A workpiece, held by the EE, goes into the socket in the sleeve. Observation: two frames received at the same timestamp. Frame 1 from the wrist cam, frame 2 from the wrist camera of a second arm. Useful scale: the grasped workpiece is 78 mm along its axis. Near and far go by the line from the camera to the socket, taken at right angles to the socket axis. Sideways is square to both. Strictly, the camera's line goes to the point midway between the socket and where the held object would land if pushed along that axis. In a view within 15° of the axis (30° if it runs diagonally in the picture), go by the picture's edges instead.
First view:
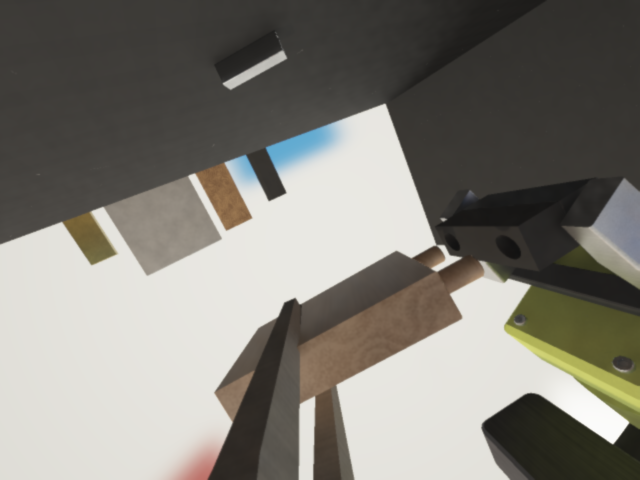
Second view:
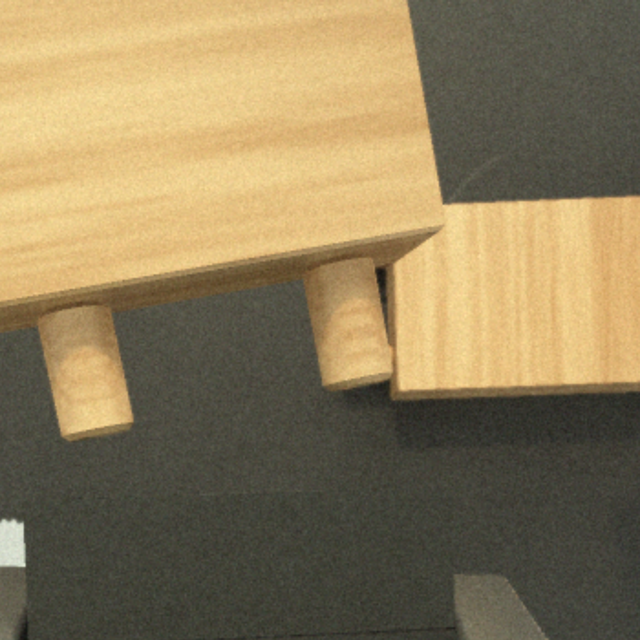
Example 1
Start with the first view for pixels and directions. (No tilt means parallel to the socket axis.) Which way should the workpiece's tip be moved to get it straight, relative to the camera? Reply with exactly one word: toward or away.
away
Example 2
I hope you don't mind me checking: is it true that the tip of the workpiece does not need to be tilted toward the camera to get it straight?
Yes
